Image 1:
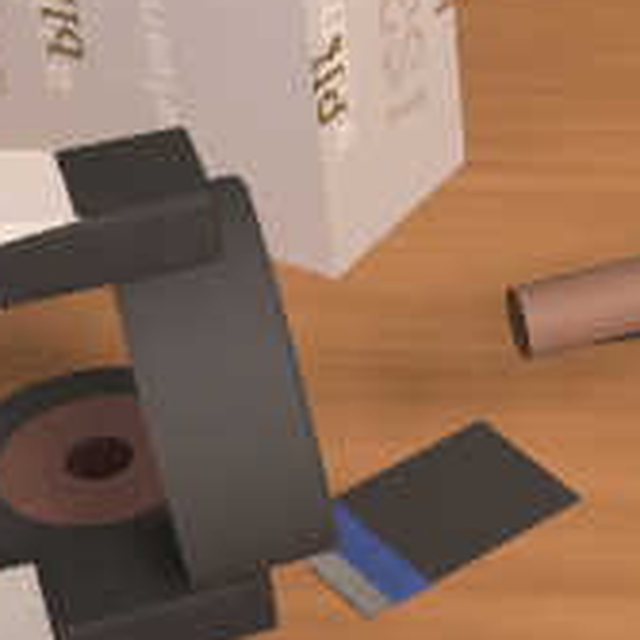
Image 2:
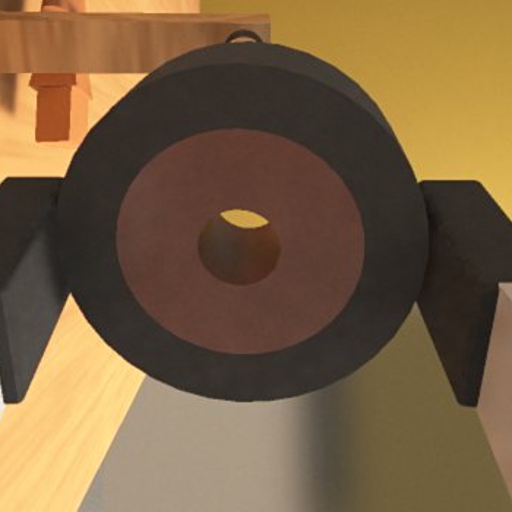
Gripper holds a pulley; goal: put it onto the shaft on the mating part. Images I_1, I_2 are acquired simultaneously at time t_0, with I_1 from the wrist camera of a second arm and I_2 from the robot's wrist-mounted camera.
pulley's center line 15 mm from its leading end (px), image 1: [145, 397]
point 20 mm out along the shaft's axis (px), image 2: [242, 195]
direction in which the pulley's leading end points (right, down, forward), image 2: [0.07, -0.33, 0.94]
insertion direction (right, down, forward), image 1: [0.91, -0.22, 0.34]
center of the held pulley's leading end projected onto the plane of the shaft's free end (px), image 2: [247, 132]
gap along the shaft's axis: 24.2 mm
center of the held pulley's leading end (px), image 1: [290, 360]
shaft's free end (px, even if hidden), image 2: [243, 142]
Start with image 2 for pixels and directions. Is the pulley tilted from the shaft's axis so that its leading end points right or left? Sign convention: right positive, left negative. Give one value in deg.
4
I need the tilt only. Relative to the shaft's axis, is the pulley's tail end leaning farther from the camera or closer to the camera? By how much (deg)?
closer, 4 degrees
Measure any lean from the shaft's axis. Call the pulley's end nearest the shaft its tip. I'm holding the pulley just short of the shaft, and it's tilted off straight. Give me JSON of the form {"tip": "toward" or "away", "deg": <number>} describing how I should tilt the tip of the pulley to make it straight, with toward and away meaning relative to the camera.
{"tip": "toward", "deg": 4}
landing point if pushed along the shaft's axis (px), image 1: [512, 308]
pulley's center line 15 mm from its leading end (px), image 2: [239, 247]
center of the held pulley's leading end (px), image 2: [248, 196]
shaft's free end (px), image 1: [517, 323]
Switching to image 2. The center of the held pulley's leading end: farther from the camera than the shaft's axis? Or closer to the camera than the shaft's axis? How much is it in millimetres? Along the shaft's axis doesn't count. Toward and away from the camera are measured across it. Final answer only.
closer, 1.9 mm
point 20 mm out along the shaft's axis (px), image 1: [335, 367]
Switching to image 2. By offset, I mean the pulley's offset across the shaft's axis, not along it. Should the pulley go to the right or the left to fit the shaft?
It should go to the left.
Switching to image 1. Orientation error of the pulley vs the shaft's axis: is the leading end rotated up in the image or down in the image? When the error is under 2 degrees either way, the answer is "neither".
neither
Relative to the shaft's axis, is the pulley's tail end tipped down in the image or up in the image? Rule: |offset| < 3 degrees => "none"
none
